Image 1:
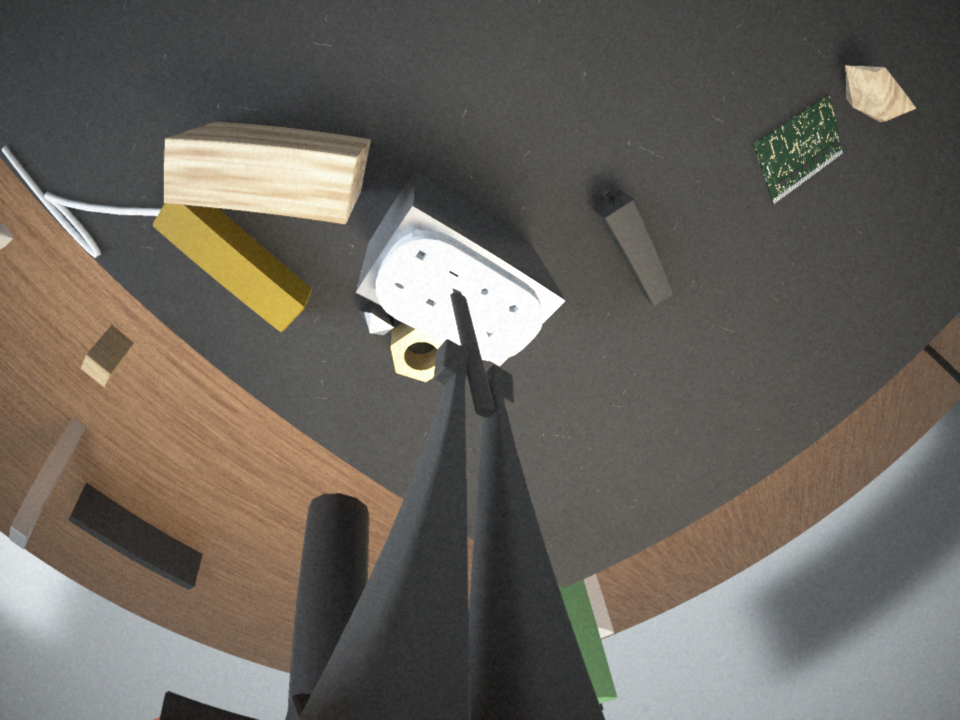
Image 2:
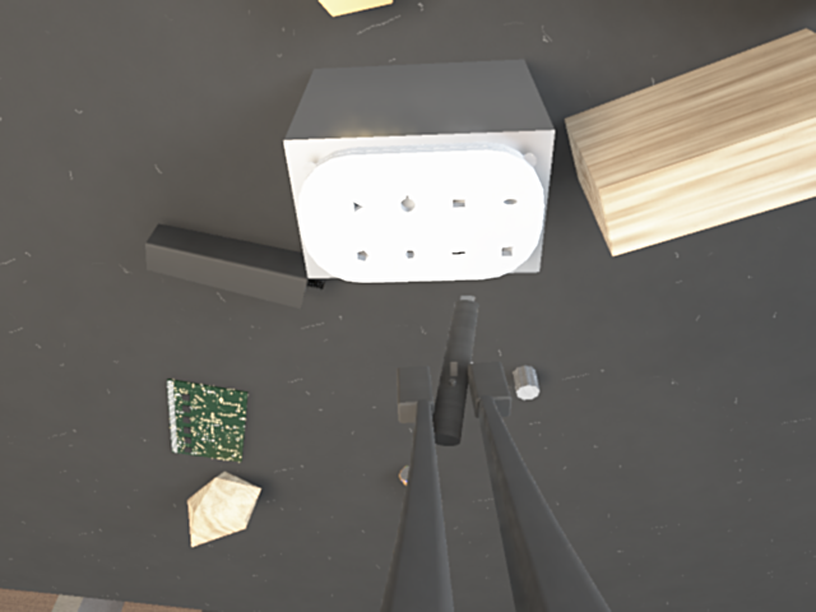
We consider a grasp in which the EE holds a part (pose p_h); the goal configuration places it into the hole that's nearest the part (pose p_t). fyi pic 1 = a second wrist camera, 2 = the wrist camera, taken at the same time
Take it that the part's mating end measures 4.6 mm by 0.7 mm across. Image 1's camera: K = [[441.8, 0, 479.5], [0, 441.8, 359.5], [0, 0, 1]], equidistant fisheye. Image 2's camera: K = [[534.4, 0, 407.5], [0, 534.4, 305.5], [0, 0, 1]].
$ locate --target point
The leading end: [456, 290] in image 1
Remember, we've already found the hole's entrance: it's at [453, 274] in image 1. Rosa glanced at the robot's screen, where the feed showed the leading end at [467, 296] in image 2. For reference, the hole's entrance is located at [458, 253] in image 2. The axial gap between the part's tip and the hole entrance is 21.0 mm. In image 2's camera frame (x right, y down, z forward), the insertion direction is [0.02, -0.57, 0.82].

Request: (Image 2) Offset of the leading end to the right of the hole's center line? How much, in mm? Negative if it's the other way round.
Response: 1

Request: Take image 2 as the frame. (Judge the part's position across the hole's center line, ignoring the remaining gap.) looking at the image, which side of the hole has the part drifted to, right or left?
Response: right

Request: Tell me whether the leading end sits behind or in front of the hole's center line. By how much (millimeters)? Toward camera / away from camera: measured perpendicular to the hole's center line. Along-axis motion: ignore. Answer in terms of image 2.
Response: 5 mm behind

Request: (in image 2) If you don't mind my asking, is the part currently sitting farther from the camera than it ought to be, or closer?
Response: farther

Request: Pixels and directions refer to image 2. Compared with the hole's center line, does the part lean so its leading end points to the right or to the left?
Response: right

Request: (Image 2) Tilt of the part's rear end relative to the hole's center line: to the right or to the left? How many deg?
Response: 9° left

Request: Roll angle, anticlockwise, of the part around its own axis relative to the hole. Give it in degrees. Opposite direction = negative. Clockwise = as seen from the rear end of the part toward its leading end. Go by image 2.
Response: 0

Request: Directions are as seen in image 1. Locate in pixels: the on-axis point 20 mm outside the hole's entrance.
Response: [454, 299]

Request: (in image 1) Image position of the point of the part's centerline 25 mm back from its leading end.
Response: [466, 332]

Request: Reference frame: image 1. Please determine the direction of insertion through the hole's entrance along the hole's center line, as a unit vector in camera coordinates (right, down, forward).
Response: [-0.05, -0.67, 0.74]

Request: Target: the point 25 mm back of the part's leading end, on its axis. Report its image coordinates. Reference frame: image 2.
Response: [459, 344]

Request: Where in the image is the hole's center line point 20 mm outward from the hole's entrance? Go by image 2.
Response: [461, 283]

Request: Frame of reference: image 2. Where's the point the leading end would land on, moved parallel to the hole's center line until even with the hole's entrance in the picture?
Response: [463, 264]

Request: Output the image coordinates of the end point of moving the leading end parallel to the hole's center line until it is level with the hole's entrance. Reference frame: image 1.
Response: [456, 264]

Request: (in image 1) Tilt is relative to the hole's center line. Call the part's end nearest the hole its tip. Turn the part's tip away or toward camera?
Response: away

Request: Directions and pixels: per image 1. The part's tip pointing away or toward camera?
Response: toward

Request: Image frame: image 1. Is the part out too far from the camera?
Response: No
